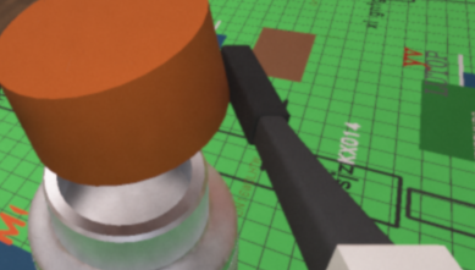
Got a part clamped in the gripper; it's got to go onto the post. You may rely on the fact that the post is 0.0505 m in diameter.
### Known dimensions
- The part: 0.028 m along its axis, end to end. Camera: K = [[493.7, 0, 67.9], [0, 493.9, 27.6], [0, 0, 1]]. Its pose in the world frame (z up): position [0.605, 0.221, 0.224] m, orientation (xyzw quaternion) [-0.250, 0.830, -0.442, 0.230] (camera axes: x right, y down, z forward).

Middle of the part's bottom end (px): (125, 105)
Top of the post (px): (122, 167)
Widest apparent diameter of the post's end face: 159 px
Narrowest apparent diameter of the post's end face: 121 px
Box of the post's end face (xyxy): [45, 114, 204, 236]
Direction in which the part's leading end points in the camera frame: [0.33, 0.81, 0.48]
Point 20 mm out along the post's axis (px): (115, 117)
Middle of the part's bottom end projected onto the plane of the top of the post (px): (133, 167)
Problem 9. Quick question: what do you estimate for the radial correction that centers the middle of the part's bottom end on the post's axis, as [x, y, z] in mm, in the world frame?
[3.1, 1.6, 0.0]
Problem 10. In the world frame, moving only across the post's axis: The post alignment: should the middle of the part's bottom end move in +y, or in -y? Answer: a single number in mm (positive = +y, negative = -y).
+2
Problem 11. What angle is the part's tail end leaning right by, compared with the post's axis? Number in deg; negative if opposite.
-10
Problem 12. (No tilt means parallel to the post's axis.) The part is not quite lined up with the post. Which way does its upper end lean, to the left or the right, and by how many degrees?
To the left, 10°
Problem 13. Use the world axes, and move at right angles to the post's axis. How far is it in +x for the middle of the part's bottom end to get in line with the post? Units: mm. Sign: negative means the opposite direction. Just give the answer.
+3
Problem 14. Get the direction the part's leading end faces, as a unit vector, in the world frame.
[-0.14, -0.11, -0.98]
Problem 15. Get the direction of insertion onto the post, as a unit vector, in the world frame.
[0.00, 0.00, -1.00]
